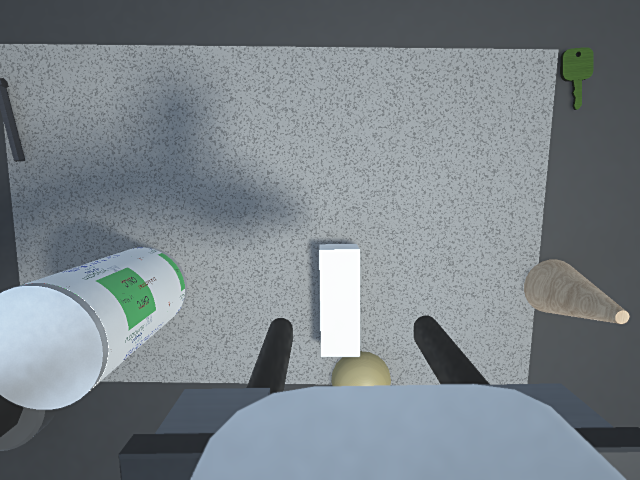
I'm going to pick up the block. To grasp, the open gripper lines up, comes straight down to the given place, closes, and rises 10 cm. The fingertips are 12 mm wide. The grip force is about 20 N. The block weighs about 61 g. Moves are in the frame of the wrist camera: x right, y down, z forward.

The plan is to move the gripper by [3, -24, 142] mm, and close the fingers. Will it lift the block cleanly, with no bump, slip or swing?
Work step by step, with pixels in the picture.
Open fingertips: [311, 251] and [369, 250]
Their height above the table: 32 mm
Way in: clear.
Between the pads: nothing. They close 4 mm short of it.
Answer: No.

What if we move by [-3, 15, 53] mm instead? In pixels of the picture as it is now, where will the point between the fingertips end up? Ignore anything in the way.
[338, 335]

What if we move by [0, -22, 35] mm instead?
[346, 262]

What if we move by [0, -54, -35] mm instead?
[364, 155]

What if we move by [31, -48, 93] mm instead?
[392, 213]

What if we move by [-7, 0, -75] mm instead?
[347, 443]

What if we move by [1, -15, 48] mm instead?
[346, 275]

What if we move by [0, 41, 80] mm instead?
[340, 370]

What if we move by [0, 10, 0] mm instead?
[352, 359]
